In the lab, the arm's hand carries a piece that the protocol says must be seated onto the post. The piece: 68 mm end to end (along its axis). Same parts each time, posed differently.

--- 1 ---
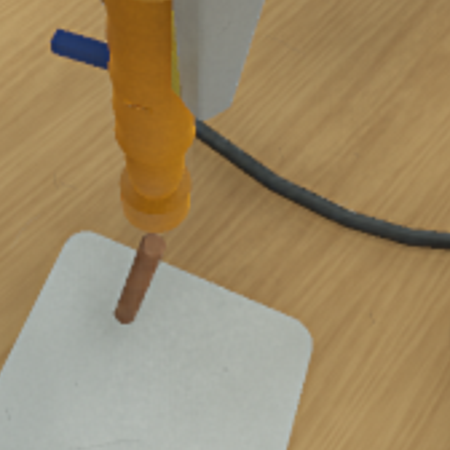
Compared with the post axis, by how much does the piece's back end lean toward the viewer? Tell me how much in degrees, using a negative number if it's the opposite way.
7
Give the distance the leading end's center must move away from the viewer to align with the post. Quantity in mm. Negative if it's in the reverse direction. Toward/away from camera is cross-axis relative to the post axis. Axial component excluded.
4.0
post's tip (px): [153, 243]

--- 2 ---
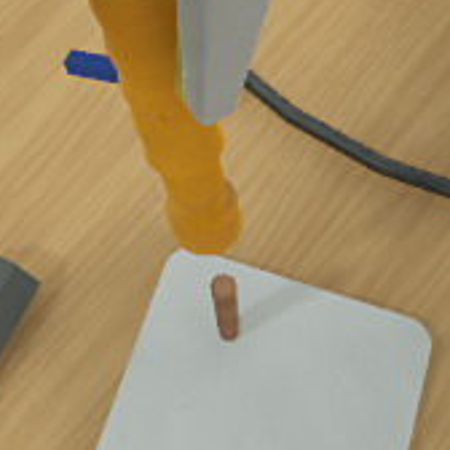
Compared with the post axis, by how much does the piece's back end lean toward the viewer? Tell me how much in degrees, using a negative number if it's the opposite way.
-9
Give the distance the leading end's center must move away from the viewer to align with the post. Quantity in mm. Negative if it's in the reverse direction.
-3.3
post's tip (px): [223, 285]

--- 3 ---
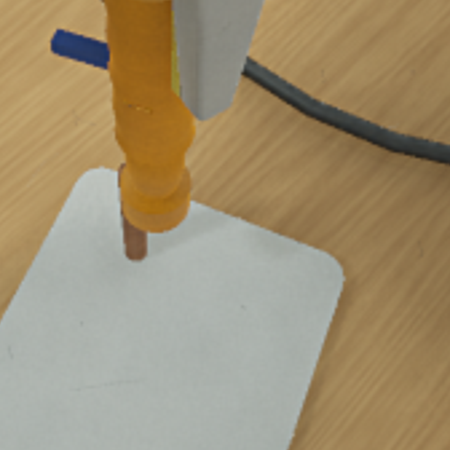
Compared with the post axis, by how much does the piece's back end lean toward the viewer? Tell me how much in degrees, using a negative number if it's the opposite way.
0
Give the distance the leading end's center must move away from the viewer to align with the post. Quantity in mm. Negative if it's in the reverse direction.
9.5
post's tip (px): [130, 171]

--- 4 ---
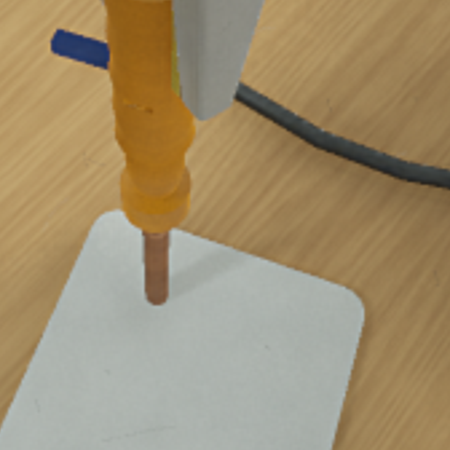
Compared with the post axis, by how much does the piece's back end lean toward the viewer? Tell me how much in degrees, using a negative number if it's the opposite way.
0
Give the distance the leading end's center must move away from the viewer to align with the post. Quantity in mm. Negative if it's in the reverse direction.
0.0
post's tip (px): [155, 224]

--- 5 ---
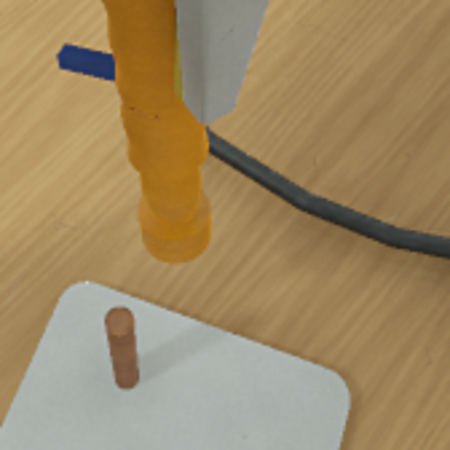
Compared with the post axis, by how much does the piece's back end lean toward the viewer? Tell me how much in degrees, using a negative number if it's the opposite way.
-7
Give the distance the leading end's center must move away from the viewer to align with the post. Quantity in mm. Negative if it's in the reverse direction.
-14.5
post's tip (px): [119, 319]

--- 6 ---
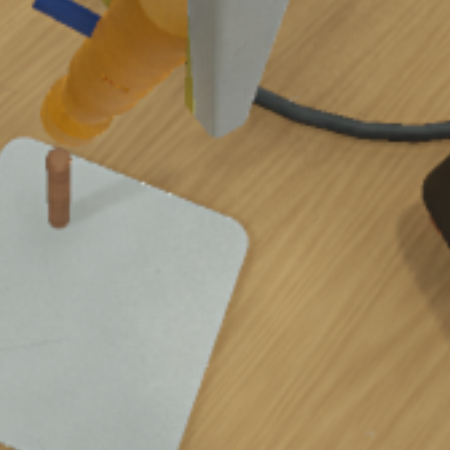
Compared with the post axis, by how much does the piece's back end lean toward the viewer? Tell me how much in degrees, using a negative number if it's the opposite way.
12
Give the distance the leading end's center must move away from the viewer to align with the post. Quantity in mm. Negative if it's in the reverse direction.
-2.0
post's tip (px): [58, 158]

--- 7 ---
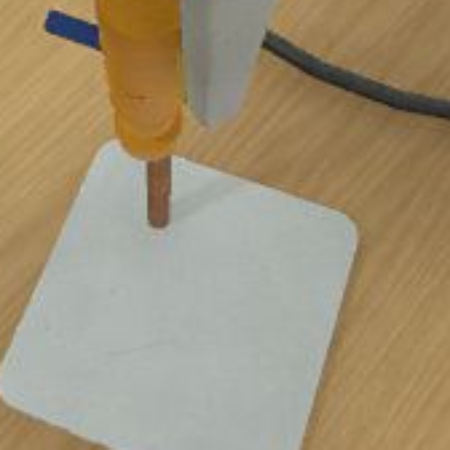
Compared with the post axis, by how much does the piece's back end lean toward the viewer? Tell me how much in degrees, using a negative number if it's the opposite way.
12
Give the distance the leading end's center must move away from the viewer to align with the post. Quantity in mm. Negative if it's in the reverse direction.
0.1
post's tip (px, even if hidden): [158, 149]

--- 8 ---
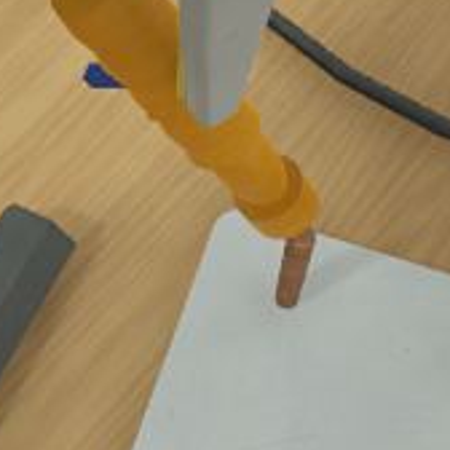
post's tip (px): [302, 233]
